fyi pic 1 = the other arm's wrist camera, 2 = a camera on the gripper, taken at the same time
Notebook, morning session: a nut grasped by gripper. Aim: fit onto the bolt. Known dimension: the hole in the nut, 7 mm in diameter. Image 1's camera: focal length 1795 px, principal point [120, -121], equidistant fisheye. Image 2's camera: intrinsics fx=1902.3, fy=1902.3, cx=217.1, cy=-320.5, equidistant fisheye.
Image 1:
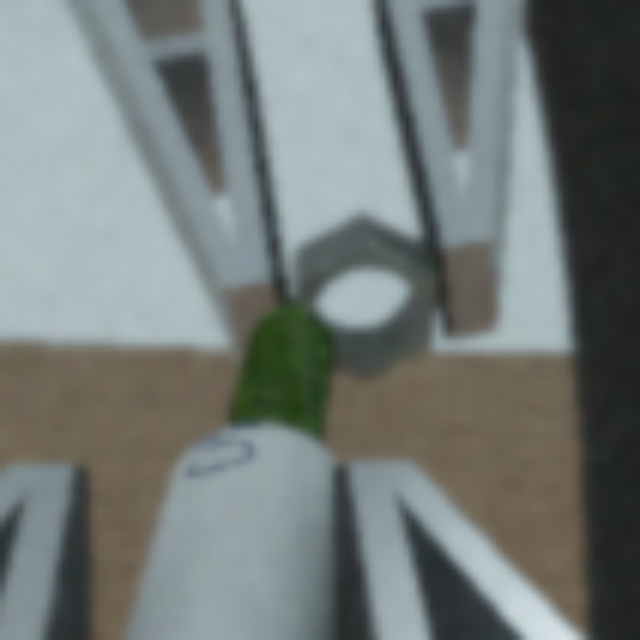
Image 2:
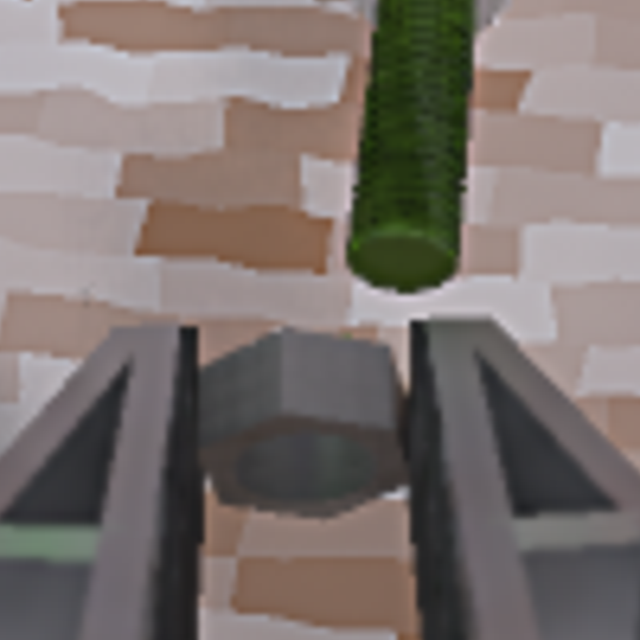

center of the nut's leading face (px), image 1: [366, 315]
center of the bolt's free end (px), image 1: [292, 344]
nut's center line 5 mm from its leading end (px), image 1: [360, 283]
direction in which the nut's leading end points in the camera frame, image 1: [-0.04, 0.23, -0.97]
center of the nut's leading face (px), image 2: [303, 381]
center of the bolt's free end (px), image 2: [401, 265]
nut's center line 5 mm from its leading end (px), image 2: [305, 467]
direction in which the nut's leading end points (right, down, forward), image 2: [0.01, -0.60, 0.80]
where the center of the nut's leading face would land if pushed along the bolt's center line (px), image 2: [318, 275]
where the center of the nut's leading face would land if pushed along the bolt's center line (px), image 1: [361, 359]
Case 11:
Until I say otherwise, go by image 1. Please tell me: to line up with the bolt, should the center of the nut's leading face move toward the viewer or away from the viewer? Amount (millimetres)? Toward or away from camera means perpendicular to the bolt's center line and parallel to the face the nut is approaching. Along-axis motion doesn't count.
0.3 mm toward
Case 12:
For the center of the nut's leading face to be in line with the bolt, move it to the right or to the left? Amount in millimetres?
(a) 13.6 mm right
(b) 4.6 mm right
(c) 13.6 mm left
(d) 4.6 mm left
d
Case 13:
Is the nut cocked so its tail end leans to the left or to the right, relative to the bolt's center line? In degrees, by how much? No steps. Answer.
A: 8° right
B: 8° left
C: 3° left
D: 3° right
B
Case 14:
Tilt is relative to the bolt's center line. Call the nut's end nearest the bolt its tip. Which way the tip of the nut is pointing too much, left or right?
It points too much to the right.
